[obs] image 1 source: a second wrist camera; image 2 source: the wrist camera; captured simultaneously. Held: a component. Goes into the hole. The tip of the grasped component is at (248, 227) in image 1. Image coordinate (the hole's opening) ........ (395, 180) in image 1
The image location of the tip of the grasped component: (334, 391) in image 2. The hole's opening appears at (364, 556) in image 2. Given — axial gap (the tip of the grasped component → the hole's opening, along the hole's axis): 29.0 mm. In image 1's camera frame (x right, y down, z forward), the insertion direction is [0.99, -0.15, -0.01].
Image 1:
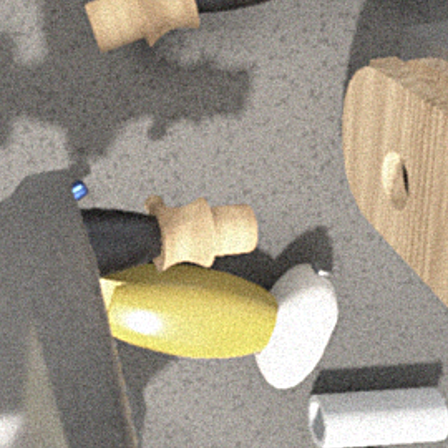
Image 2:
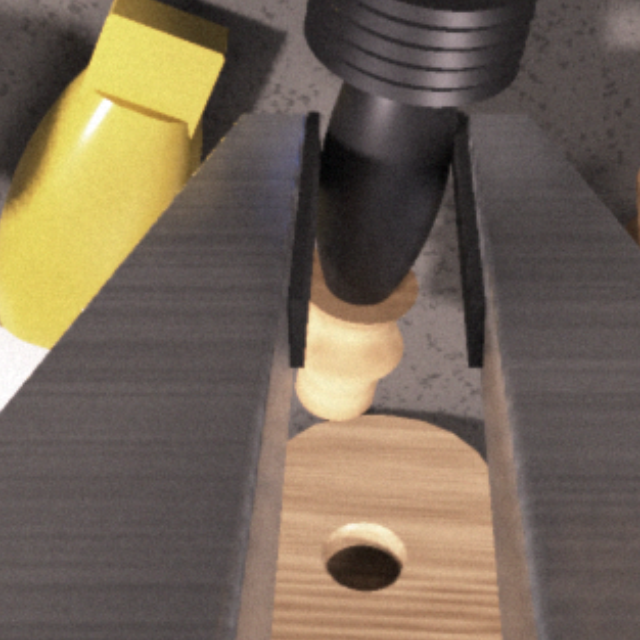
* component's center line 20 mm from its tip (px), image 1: (151, 236)
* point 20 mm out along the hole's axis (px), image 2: (374, 448)
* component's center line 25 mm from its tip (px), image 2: (367, 241)
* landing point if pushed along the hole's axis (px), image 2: (322, 553)
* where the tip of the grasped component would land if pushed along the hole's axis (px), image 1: (393, 206)
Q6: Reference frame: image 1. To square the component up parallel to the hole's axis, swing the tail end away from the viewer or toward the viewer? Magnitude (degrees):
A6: 7° away
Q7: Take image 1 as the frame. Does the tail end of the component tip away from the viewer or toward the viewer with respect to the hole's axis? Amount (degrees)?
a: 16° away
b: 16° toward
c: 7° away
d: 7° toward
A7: d
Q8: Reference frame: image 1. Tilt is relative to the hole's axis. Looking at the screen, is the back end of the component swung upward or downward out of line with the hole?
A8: upward
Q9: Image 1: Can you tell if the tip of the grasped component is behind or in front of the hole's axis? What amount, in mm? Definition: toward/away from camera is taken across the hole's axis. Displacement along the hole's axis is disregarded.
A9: 2.8 mm behind
